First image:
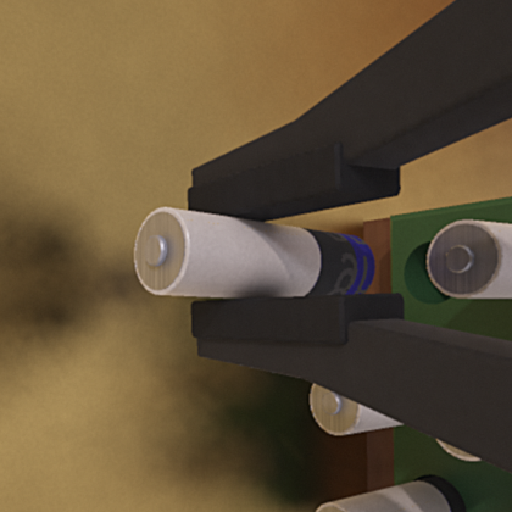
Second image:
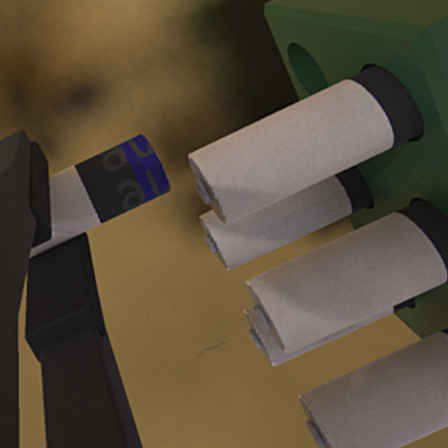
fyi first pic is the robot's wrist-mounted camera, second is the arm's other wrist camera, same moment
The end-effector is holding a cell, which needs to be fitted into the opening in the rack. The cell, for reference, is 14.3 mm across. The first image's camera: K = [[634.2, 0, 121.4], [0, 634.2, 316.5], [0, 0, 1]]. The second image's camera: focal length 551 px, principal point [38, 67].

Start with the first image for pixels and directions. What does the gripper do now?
Tilt the cell's rear end 2° down in the image and 4° farther from the camera, pivoting on its leading end. Move the cell 7.6 mm farther from the camera. Then push it straight in.
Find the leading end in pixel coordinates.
[345, 269]
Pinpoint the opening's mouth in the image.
[432, 272]
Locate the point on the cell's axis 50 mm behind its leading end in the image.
[158, 251]
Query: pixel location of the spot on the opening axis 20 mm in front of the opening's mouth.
[381, 271]
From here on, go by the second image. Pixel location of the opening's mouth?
[307, 72]
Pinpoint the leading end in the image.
[156, 161]
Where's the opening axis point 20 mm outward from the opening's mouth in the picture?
[231, 109]
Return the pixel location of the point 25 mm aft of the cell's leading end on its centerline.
[57, 208]
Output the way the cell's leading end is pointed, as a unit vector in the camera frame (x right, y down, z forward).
[0.91, -0.42, 0.03]
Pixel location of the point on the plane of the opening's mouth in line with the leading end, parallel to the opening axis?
[325, 80]
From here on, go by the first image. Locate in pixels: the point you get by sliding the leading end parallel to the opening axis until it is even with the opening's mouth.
[461, 272]
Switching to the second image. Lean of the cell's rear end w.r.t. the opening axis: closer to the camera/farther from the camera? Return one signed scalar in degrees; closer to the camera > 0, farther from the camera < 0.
5
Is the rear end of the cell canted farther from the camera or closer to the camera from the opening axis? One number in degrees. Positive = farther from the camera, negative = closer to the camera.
-5
